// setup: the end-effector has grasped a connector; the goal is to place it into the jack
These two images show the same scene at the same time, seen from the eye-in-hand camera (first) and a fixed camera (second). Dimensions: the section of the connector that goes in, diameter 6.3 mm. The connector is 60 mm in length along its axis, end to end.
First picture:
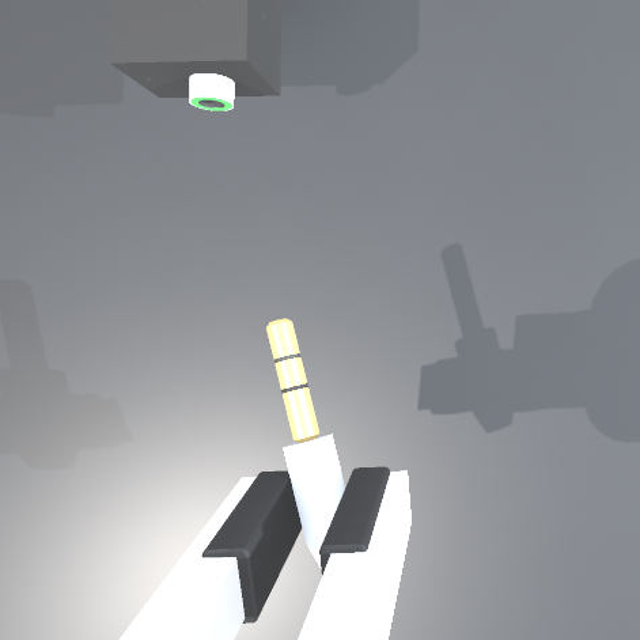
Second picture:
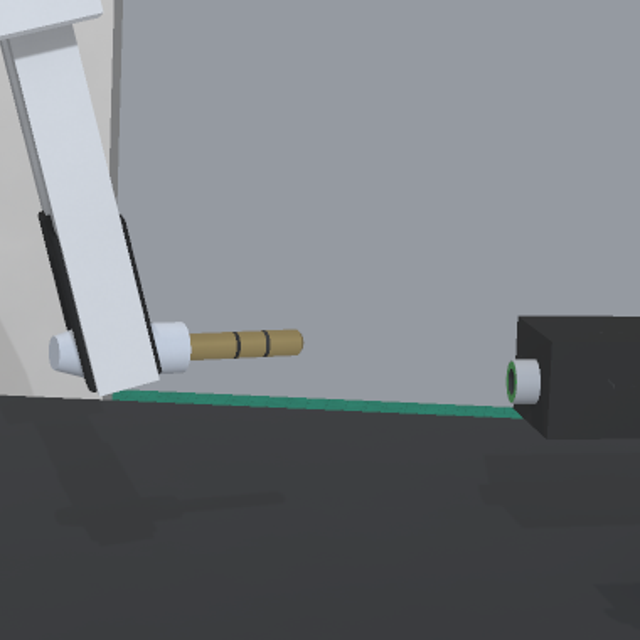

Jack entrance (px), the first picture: [211, 104]
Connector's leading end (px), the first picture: [278, 321]
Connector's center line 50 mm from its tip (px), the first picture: [327, 522]
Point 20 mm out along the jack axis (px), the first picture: [210, 177]
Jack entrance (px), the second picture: [511, 381]
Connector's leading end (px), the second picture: [299, 342]
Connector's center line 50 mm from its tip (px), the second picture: [98, 351]
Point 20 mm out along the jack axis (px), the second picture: [435, 382]
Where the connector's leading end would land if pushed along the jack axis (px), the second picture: [538, 341]
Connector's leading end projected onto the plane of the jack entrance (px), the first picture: [282, 80]
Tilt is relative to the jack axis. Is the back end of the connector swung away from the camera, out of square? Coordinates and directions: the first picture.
No
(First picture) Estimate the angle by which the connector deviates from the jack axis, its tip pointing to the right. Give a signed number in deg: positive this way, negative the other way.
-14
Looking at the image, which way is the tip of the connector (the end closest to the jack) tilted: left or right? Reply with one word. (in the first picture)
left
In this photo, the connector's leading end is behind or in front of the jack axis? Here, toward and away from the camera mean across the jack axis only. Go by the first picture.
In front
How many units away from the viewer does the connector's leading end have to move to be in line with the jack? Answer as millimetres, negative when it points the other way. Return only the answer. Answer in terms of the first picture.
23.6
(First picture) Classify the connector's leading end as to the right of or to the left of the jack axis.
Right
